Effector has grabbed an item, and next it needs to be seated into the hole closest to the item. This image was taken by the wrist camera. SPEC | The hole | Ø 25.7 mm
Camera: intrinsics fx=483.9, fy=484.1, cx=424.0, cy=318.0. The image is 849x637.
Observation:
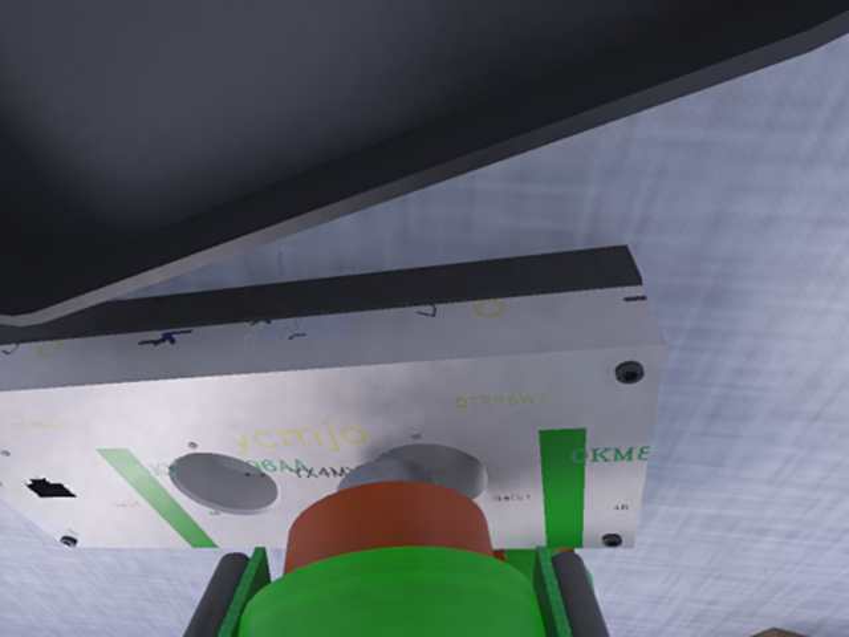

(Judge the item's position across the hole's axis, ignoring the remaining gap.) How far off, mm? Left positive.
9.4 mm

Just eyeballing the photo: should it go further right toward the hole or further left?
It should go further right.

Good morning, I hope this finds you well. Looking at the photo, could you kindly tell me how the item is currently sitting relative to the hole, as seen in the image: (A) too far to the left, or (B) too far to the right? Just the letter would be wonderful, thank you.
A

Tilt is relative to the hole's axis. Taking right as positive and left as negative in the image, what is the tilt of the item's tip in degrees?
-10.4°

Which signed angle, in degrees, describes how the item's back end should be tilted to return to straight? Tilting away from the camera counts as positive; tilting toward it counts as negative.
+2.9°
